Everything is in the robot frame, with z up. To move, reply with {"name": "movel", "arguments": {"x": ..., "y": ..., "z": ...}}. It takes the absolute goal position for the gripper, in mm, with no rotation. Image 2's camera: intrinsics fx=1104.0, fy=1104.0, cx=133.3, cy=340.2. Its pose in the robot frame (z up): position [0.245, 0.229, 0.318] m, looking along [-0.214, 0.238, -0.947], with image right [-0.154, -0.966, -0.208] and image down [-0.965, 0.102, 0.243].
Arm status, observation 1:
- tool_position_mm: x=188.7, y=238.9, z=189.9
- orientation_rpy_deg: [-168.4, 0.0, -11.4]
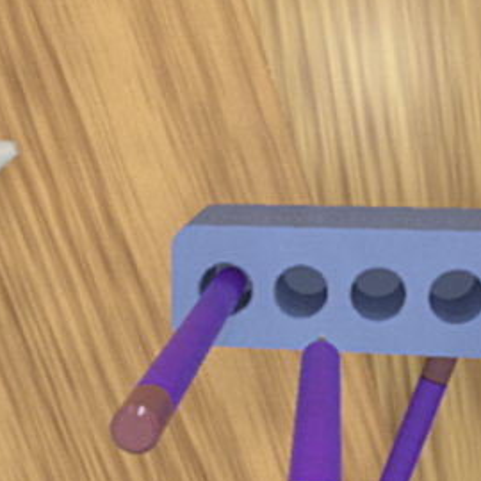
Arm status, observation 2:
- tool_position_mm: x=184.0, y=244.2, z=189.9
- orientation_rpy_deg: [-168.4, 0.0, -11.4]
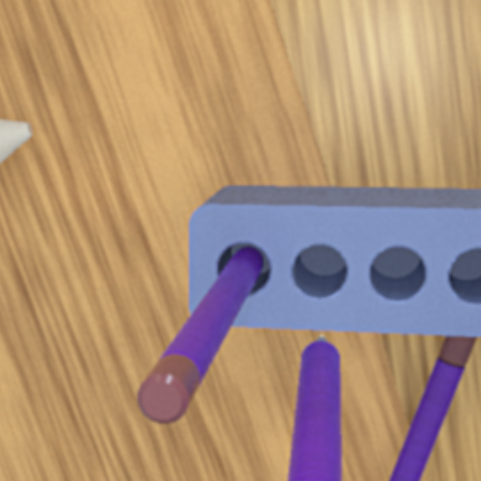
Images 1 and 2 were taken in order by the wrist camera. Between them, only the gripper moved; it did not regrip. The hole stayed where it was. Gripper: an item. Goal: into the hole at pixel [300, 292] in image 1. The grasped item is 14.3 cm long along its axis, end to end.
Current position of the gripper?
x=184.0, y=244.2, z=189.9
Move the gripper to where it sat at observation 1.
{"name": "movel", "arguments": {"x": 188.7, "y": 238.9, "z": 189.9}}
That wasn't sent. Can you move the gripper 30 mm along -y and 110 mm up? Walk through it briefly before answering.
Now at x=184.0, y=244.2, z=189.9
Move by x=0.0, y=-30.0, z=110.0
x: 184.0 + 0.0 = 184.0
y: 244.2 - 30.0 = 214.2
z: 189.9 + 110.0 = 299.9
So: {"name": "movel", "arguments": {"x": 184.0, "y": 214.2, "z": 299.9}}
